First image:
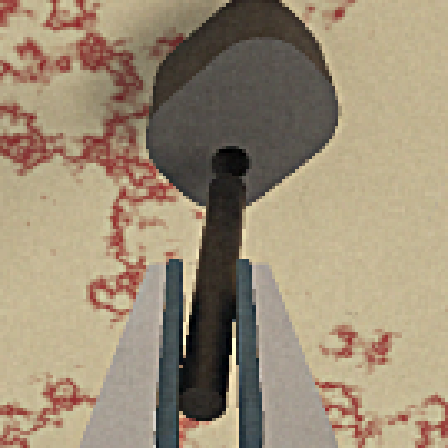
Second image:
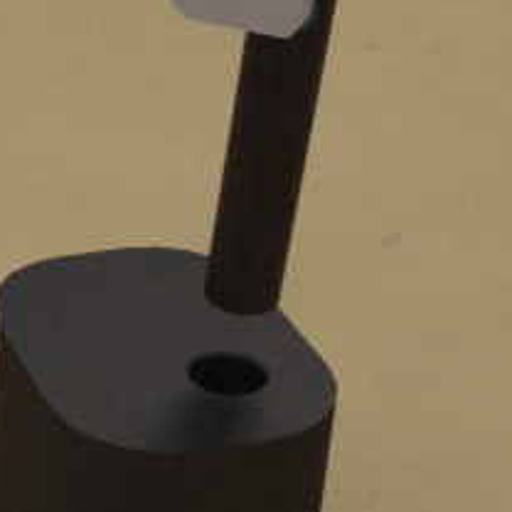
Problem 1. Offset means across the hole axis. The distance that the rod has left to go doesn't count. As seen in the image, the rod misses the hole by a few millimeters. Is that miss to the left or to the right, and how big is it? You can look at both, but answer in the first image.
To the left, 1 mm
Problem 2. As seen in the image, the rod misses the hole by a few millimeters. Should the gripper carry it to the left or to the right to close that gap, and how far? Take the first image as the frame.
To the right, 1 mm
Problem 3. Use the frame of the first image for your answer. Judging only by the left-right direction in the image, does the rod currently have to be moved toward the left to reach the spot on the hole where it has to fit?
No
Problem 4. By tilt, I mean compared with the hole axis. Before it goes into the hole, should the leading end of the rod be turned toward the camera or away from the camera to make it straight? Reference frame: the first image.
away
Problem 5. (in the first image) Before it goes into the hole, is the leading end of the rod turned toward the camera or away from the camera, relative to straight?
toward
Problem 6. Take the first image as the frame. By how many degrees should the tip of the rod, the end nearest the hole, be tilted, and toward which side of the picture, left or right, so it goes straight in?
5° to the left
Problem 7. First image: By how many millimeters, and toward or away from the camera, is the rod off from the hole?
1 mm away from the camera.
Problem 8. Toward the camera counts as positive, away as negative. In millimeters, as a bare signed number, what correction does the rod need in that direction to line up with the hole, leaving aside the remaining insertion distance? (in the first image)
1
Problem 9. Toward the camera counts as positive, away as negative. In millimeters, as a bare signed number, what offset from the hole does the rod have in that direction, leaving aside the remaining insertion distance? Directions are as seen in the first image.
-1
